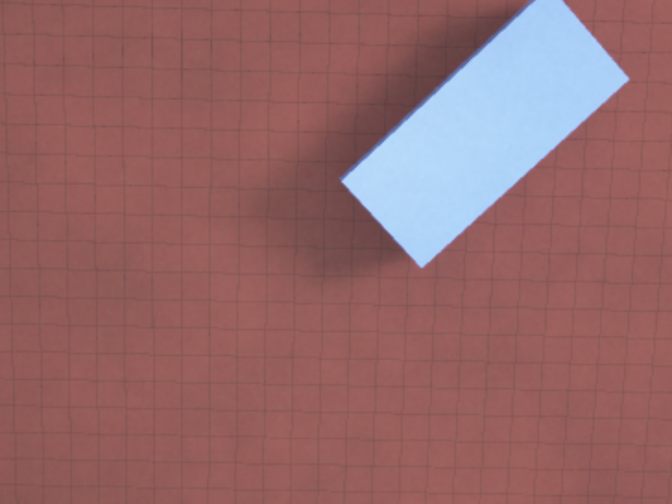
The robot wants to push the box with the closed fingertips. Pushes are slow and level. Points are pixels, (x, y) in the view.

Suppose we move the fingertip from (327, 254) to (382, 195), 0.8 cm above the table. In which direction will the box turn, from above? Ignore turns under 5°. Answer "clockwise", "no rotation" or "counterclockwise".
no rotation
